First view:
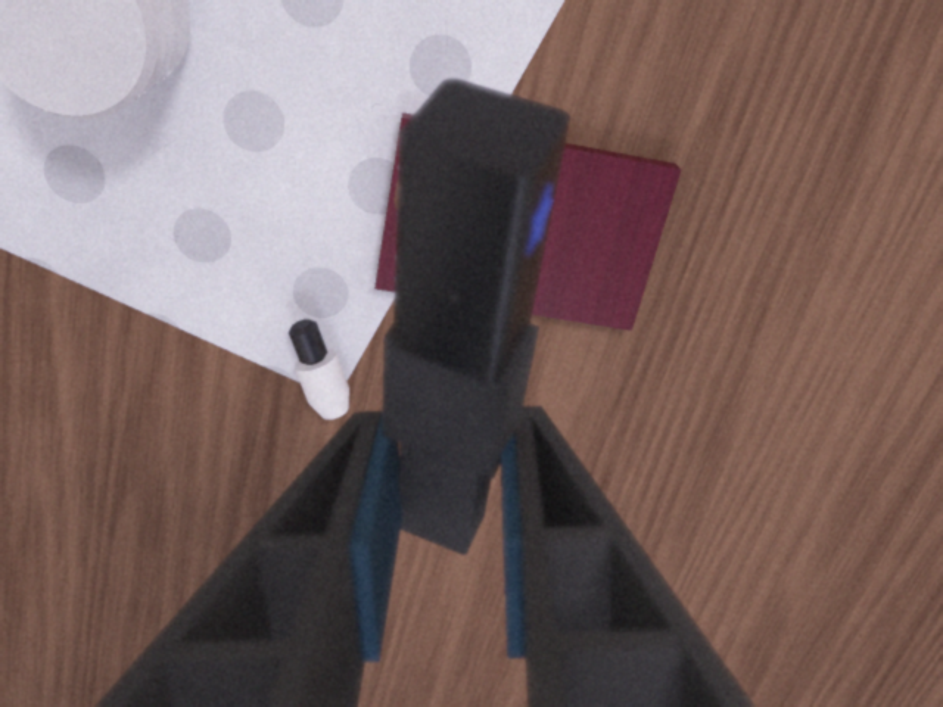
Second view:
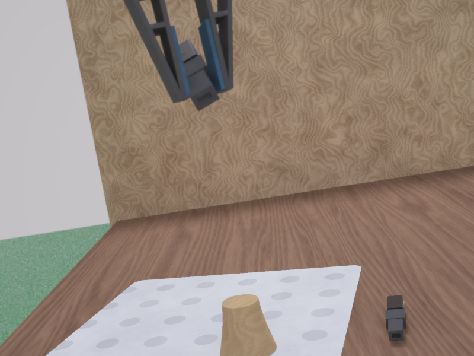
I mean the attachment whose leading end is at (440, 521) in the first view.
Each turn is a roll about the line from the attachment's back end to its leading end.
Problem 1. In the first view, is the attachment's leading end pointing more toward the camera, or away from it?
away

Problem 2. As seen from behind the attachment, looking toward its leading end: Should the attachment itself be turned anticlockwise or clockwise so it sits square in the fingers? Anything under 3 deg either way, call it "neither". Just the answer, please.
anticlockwise
